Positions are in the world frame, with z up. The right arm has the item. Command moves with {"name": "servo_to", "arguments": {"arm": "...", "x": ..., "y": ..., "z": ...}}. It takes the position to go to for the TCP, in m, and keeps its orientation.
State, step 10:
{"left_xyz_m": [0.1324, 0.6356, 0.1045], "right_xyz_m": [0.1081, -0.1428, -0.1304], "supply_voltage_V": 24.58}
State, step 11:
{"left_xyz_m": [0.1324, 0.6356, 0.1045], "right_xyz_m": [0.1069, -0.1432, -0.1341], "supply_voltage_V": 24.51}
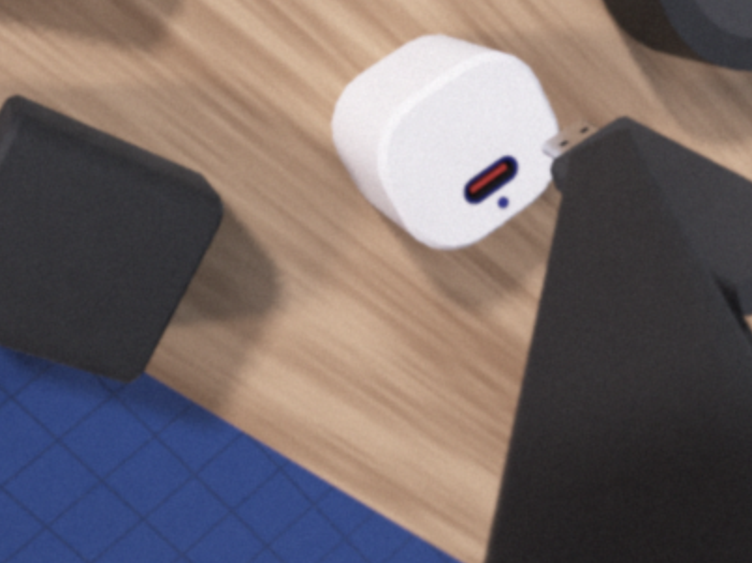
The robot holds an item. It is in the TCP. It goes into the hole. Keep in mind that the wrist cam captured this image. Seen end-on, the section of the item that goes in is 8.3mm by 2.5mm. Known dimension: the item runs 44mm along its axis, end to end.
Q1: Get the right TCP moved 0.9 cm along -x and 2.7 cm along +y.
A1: {"name": "servo_to", "arguments": {"arm": "right", "x": 0.0979, "y": -0.1162, "z": -0.1341}}
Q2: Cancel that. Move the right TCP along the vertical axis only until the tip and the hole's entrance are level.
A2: {"name": "servo_to", "arguments": {"arm": "right", "x": 0.1069, "y": -0.1432, "z": -0.1428}}
